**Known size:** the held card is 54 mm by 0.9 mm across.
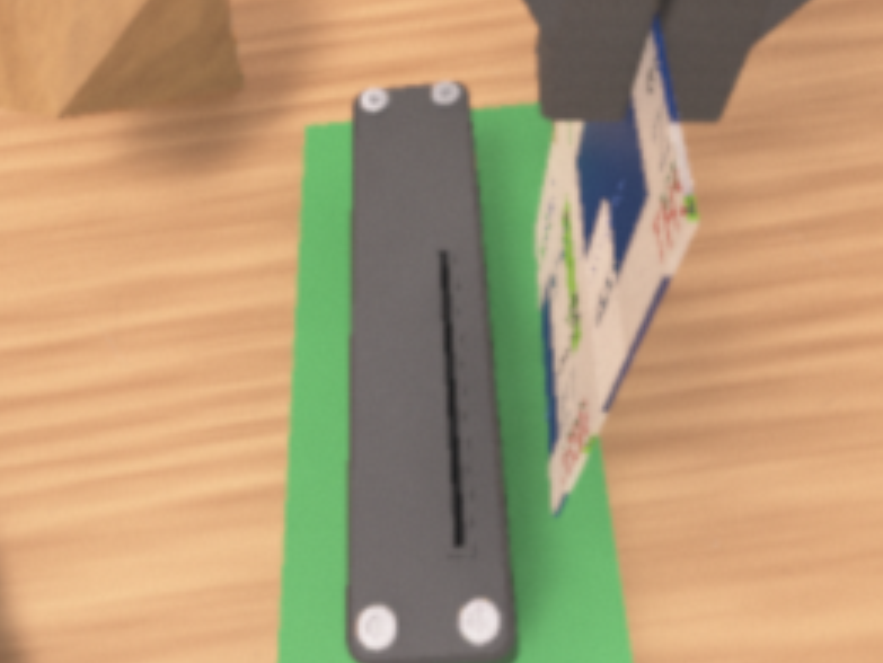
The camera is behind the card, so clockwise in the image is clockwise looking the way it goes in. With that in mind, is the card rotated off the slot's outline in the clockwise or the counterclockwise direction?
It's rotated off in the clockwise direction.
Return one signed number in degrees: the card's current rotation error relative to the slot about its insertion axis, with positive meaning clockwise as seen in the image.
4
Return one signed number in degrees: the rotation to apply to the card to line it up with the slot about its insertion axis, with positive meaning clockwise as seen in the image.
-4
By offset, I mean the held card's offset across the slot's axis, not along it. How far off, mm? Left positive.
-17.4 mm
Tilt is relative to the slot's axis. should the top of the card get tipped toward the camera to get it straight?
yes
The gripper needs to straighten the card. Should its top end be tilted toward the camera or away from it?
toward
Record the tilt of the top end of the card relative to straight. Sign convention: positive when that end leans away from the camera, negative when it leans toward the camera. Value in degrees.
3°
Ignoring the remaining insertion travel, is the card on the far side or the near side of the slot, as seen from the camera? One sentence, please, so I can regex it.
It is on the far side.
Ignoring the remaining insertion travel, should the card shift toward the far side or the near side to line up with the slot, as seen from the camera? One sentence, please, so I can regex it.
It should shift toward the near side.
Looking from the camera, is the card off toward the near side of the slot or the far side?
Far side
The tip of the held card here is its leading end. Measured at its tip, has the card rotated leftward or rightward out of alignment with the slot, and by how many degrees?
Leftward, 6°
